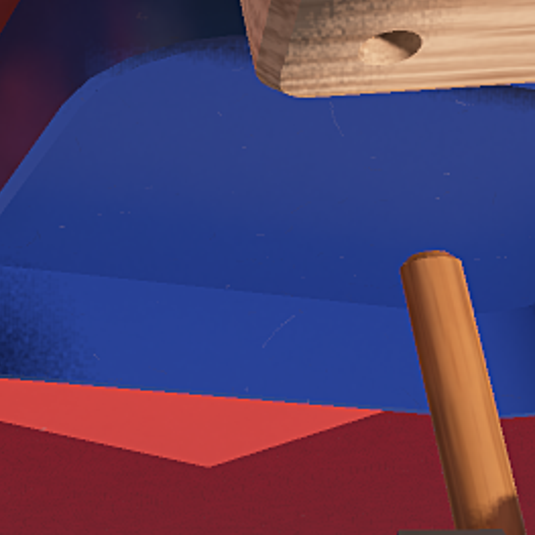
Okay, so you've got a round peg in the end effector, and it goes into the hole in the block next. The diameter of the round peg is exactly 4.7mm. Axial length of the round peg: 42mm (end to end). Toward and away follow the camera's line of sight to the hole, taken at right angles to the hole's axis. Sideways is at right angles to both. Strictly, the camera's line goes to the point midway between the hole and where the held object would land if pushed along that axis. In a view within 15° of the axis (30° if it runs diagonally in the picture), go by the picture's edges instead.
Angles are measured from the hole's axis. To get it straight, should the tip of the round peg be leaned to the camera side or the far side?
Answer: Lean it 5° to the far side.

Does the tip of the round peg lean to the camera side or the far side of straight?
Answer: It leans to the camera side, by 5°.

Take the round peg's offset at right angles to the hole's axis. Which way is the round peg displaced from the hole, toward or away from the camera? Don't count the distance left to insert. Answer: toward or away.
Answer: away

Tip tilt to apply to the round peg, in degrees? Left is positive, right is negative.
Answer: +2°

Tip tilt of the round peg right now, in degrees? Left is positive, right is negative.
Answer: -2°

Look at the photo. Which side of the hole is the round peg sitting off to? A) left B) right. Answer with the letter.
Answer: A

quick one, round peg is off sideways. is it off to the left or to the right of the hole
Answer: to the left

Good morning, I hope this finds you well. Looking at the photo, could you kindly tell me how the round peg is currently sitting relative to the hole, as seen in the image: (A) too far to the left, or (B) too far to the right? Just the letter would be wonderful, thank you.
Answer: A
